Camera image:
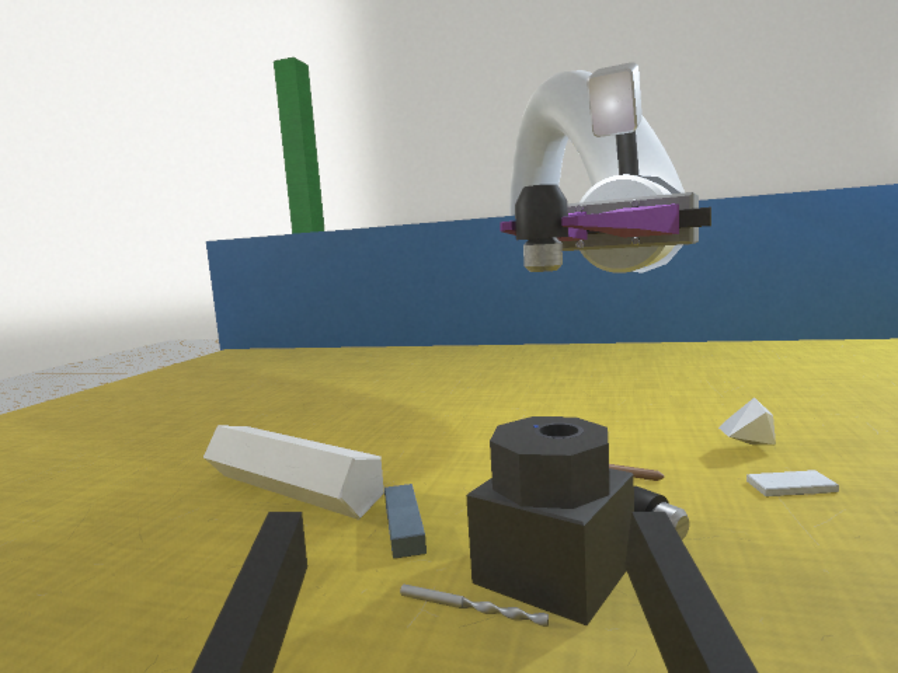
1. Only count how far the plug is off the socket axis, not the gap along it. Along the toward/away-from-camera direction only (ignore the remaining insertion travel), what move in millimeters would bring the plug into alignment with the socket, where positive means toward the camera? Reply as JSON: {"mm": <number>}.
{"mm": 7}

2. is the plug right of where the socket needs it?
no

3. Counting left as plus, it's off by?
4 mm
